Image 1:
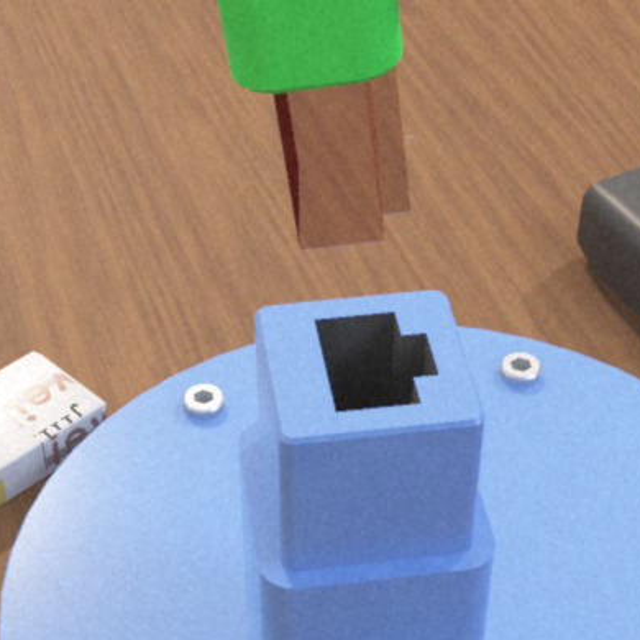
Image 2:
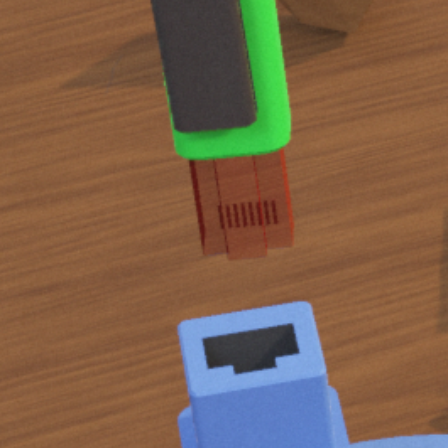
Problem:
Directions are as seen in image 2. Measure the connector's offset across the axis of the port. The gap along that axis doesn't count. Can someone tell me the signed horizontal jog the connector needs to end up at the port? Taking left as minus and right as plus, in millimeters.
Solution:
-1.8 mm
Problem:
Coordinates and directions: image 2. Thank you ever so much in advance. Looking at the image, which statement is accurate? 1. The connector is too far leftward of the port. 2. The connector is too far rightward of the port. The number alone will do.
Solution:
2
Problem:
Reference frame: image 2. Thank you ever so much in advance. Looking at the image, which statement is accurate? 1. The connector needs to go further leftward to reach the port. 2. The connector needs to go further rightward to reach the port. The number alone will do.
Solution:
1
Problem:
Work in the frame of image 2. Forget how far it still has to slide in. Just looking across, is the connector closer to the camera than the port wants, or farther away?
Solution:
farther away
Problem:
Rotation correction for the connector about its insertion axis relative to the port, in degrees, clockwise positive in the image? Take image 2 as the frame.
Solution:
-7.7
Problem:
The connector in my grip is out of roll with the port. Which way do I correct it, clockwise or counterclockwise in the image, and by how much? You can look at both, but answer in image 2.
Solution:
Counterclockwise, by 7.7°.
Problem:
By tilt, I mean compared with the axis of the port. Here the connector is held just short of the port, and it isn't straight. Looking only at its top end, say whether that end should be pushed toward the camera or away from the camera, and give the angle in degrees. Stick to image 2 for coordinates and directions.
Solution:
Toward the camera, 7.4°
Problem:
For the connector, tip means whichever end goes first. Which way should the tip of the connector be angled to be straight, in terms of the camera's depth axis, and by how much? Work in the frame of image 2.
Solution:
Away from the camera, 7.4°
